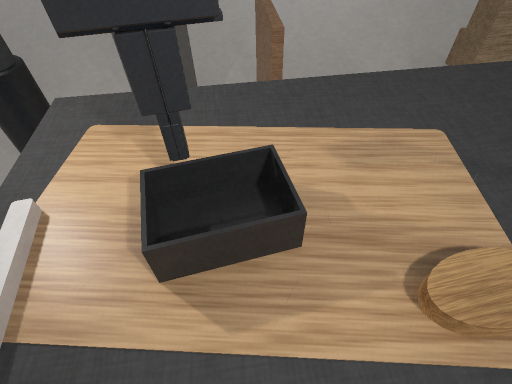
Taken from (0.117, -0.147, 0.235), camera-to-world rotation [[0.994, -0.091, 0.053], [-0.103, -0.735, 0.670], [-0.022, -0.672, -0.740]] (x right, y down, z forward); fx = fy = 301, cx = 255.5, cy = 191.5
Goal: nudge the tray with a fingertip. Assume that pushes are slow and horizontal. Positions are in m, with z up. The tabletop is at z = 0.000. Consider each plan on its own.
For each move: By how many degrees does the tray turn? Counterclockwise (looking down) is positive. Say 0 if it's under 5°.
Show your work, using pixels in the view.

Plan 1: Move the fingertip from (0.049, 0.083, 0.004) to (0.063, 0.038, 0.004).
Center of mass: (221, 212)
Path: (175, 184) to (185, 217)
Looking along the push, its line passes 0.031 m right of the center of mass.
Pushing on the right turns it counterclockwise.
Answer: 17

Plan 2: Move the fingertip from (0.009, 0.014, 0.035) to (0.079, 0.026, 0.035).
Center of mass: (221, 212)
Path: (111, 223) to (196, 204)
Looking along the push, its line passes 0.001 m left of the center of mass.
That leaves almost no lever to turn it.
Answer: 0

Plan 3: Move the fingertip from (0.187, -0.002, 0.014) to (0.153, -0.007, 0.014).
Center of mass: (221, 212)
Path: (323, 232) to (286, 241)
Looking along the push, its line passes 0.043 m left of the center of mass.
Pushing on the left turns it clockwise.
Answer: -9

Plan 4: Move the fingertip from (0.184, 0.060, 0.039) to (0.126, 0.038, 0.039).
Center of mass: (221, 212)
Path: (307, 164) to (249, 186)
The line of the push goes through the center of mass.
That leaves almost no lever to turn it.
Answer: 0

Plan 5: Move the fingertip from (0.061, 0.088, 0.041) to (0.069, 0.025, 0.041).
Center of mass: (221, 212)
Path: (179, 154) to (184, 202)
Looking along the push, its line passes 0.029 m right of the center of mass.
Pushing on the right turns it counterclockwise.
Answer: 28

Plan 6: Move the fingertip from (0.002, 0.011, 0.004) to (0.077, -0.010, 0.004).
Center of mass: (221, 212)
Path: (115, 247) to (198, 259)
Looking along the push, its line passes 0.043 m right of the center of mass.
Pushing on the right turns it counterclockwise.
Answer: 23
